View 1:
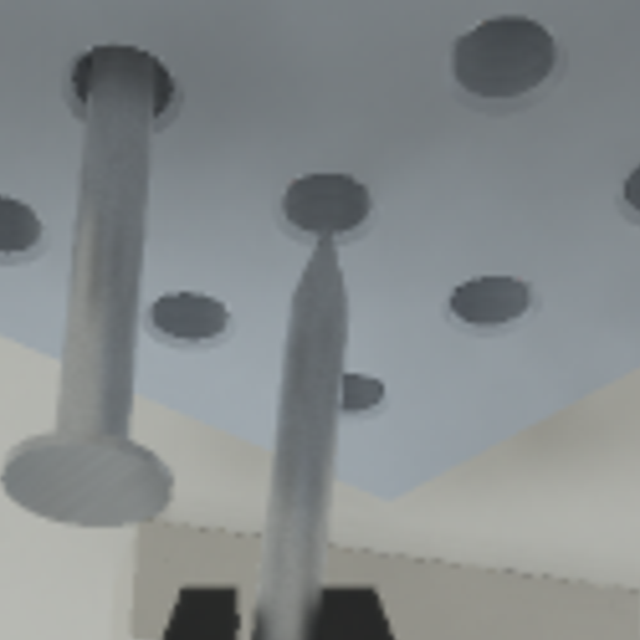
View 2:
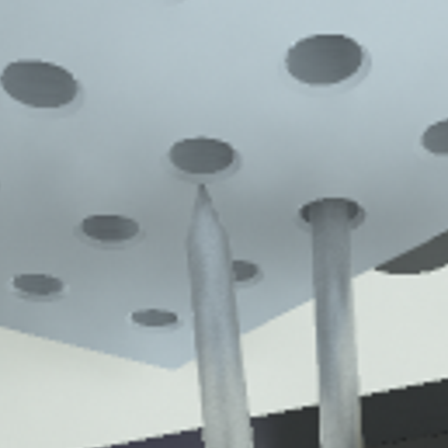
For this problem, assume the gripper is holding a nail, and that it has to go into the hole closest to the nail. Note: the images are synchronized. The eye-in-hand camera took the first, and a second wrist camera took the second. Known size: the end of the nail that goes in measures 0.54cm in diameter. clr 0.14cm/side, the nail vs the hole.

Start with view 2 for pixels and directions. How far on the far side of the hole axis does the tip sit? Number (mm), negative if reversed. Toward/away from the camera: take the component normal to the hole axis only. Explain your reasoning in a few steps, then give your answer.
View 2: tip at [201, 185], hole at [201, 161]
View 1: tip at [327, 231], hole at [326, 212]
Let g be the gap along the axis, d the offset away from view 2's camera, and s the offset to the right in view 2
s ≈ -0.1 mm
In view 2 it looks 2.7 mm out along the axis: 0.84 g + 0.55 d = 2.7
In view 1 it looks 1.7 mm out along the axis: 0.75 g - 0.65 d - 0.04 s = 1.7
Solving: g = 2.8 mm, d = 0.6 mm
Answer: 0.6

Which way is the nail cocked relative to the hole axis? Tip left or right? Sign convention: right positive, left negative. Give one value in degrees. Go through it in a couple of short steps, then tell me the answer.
Tip at [201, 185]
30 mm back along its center line: [225, 412]
If it were straight, that would be at [204, 417]
The difference has a component of 20.7 px right
At about 8.77 px/mm, that's 20.7 / 8.77 = 2.4 mm
Its back end leans asin(2.4 / 30) = 5° that way, so its tip points left
Answer: -5

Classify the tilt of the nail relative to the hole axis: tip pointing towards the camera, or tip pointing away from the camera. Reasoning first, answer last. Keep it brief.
If it were straight, the nail would be seen about 58° from end-on
It's seen about 55° from end-on
Its back end leans 58 - 55 = 3° towards the camera, so its tip points away from the camera
Answer: away
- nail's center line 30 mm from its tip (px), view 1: [296, 534]
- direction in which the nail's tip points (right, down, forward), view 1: [0.09, -0.93, 0.36]
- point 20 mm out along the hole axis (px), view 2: [203, 312]
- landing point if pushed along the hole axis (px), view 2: [201, 165]
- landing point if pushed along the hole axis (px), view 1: [327, 206]
